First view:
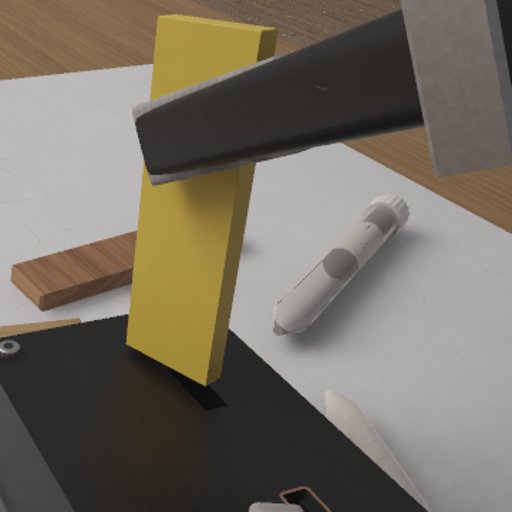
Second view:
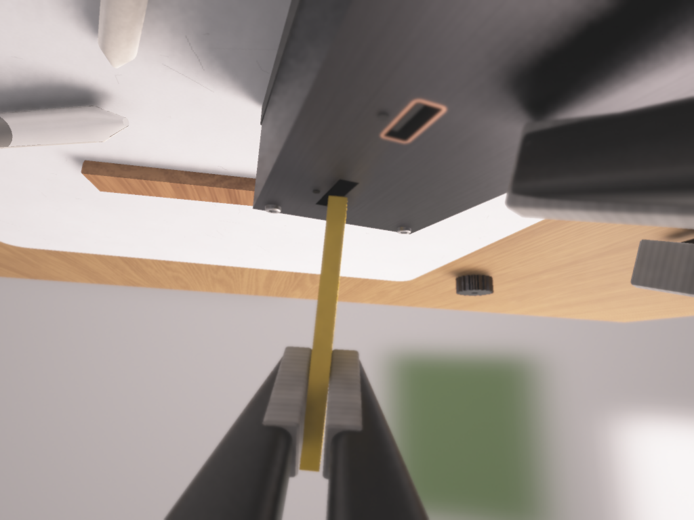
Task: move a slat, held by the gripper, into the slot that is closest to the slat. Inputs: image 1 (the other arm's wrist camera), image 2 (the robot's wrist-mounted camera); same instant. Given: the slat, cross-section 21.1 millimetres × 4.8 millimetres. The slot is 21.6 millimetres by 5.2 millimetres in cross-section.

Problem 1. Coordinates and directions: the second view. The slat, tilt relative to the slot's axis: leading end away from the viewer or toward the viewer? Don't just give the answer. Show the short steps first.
If it were straight, the slat would be seen about 72° from end-on
It's seen about 76° from end-on
Its tail end leans 76 - 72 = 4° away from the viewer, so its leading end points toward the viewer
Answer: toward
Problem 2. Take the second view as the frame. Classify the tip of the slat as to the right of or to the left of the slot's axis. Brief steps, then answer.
Leading end at (338, 206), slot at (335, 194)
Gap along the axis ≈ 2.0 mm
Pushed straight in, it lands at (338, 199)
Its miss has a component of 3.6 px to the right
Scale that way ≈ 3.62 px/mm
Offset = 3.6 / 3.62 = 1.0 mm
Answer: right
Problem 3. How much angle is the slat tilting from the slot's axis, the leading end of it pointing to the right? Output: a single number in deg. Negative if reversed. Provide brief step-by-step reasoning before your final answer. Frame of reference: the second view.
Leading end at (338, 206)
50 mm back along its center line: (319, 389)
If it were straight, that would be at (325, 392)
The difference has a component of 7.2 px to the left
At about 3.84 px/mm, that's 7.2 / 3.84 = 1.9 mm
Its tail end leans asin(1.9 / 50) = 2° that way, so its leading end points to the right
Answer: 2
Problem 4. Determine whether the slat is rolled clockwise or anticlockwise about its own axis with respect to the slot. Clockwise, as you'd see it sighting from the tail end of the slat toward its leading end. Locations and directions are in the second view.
anticlockwise
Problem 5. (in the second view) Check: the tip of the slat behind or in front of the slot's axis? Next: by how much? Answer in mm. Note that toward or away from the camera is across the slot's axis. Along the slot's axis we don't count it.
4.0 mm behind
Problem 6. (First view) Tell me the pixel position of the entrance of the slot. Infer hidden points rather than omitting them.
(187, 376)
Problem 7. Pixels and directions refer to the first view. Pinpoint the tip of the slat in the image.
(171, 361)
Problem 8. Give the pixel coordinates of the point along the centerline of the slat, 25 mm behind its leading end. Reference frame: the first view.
(185, 250)
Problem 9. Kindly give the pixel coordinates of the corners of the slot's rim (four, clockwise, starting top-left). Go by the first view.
(151, 350), (172, 346), (228, 405), (205, 411)
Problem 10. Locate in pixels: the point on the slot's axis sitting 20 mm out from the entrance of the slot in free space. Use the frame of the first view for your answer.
(203, 293)
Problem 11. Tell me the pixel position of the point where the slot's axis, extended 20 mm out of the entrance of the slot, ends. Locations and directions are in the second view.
(330, 267)
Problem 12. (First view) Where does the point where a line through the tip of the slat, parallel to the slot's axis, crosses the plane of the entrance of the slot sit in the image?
(170, 369)
